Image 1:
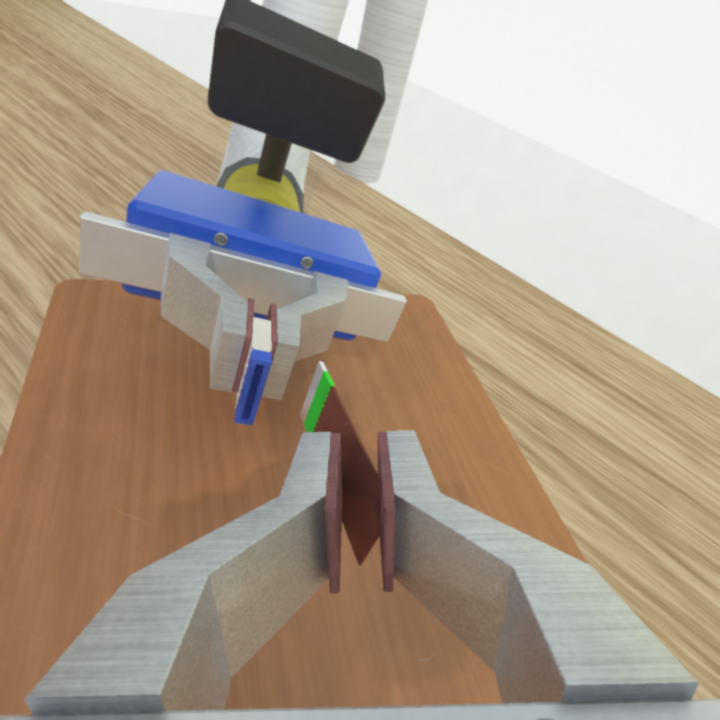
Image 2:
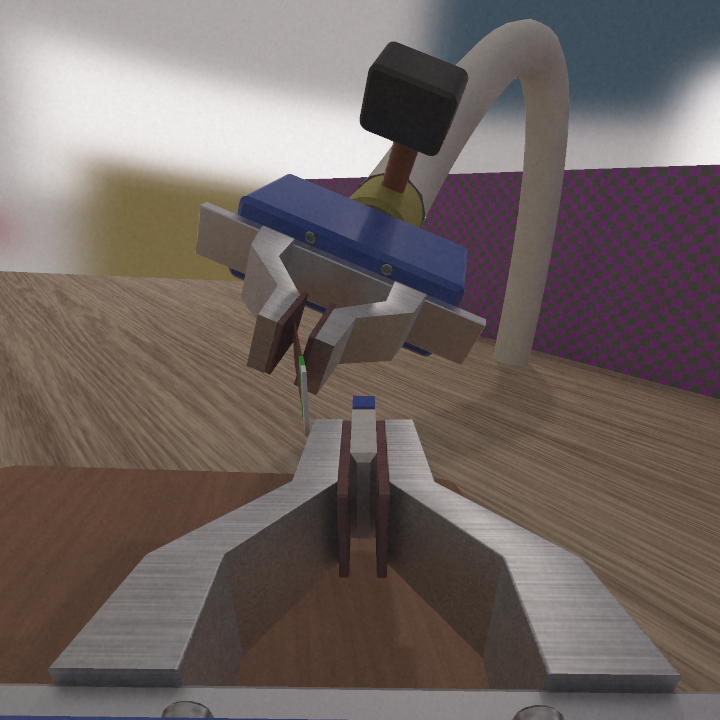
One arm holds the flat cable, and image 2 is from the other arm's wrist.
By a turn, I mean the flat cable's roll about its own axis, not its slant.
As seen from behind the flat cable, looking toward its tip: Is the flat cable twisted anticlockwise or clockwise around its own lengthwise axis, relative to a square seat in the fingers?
clockwise
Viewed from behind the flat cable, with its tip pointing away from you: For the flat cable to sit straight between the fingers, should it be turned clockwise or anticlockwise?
anticlockwise
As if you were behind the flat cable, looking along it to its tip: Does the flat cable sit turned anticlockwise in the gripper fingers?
no
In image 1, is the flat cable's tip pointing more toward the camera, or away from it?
away
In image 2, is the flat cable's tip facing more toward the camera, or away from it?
toward
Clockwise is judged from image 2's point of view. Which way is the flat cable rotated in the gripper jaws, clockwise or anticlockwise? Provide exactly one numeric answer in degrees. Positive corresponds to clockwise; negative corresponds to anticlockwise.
-22
